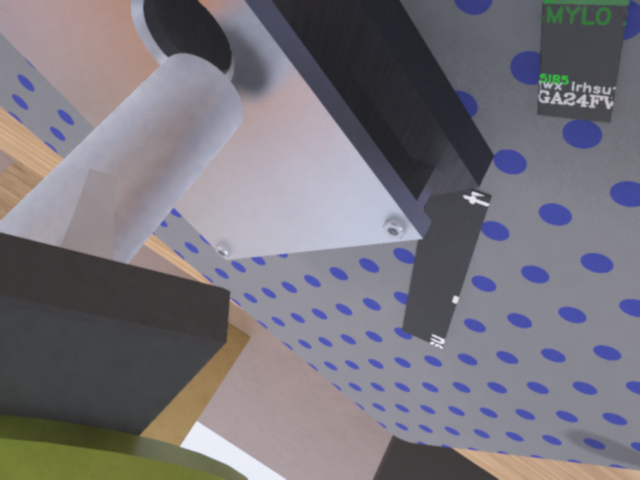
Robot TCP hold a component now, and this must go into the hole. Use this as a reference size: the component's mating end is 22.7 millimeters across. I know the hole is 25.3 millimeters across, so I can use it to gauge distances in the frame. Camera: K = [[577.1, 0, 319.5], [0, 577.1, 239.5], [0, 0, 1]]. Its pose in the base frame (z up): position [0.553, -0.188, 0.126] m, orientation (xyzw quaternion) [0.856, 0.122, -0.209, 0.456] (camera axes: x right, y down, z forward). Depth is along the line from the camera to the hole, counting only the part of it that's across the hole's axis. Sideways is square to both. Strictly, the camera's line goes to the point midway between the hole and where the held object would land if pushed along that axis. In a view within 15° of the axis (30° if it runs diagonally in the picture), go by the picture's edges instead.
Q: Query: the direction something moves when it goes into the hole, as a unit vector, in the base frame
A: [0.00, 0.00, -1.00]

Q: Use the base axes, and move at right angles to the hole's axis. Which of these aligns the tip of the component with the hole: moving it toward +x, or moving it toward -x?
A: -x

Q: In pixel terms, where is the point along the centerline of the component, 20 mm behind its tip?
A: (153,148)

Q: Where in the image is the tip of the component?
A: (202,95)

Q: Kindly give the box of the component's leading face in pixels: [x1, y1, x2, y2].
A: [161, 53, 243, 133]

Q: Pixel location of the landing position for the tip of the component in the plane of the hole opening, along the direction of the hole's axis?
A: (218,78)

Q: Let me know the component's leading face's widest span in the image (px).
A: 99

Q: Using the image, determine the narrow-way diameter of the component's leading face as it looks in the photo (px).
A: 57

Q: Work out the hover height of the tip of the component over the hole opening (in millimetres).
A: 7

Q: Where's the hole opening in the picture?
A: (182,40)

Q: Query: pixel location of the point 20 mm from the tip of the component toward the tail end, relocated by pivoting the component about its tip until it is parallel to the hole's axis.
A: (151,149)

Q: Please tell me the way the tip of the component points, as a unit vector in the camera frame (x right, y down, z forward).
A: [0.42, -0.72, 0.55]

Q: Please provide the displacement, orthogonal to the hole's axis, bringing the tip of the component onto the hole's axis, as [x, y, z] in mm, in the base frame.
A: [-9.0, 8.0, 0.0]

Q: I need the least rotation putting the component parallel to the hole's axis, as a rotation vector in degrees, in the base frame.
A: [3, -3, 0]

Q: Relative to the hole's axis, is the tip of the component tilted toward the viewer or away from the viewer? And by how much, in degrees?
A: 3.9° away

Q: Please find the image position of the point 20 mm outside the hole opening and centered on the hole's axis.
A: (129,90)

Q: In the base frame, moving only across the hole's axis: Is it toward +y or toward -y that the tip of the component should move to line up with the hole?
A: +y

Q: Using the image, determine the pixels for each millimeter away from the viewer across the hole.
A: 2.5
